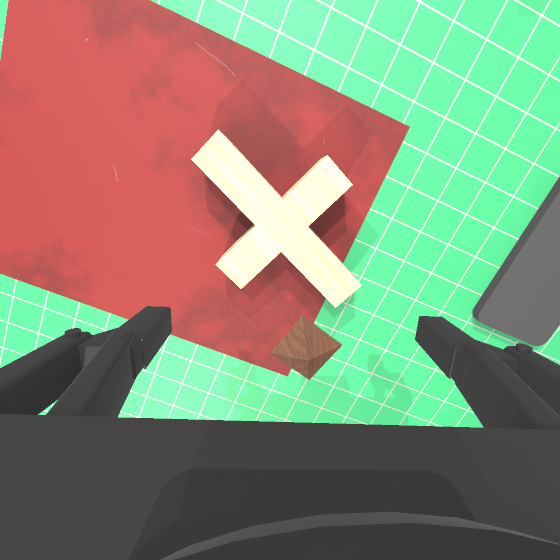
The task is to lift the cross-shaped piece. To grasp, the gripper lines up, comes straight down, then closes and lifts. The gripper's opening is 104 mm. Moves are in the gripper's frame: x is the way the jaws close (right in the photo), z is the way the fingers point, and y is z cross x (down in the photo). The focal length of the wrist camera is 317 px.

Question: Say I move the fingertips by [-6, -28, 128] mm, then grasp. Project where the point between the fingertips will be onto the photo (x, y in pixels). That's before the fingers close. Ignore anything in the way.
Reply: [281, 220]

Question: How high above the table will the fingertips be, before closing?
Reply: 18 mm

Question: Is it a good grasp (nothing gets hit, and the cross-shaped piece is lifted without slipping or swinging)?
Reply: Yes
